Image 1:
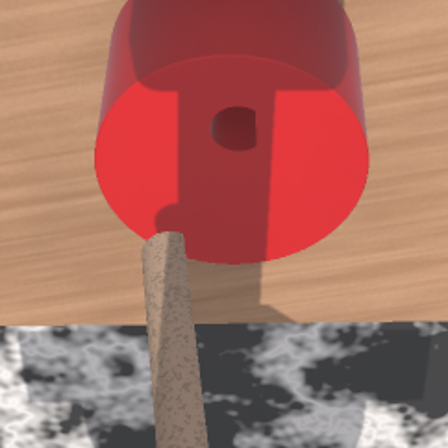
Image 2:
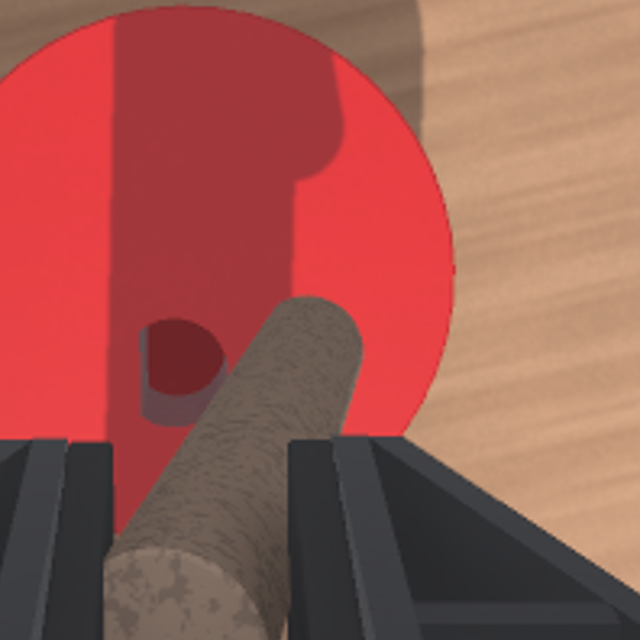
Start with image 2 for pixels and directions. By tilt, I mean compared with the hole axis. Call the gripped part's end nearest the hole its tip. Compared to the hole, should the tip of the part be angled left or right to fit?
Left.
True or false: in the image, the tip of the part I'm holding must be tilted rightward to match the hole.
False
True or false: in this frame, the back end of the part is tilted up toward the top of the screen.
False
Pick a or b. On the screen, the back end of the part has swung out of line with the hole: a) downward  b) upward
a
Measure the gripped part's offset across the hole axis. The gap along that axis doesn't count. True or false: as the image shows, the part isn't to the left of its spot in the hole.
True
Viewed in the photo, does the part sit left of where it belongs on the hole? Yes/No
No
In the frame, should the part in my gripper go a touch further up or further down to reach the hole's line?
down
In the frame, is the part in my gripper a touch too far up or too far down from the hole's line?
up
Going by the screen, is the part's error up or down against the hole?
The error is up on the screen.
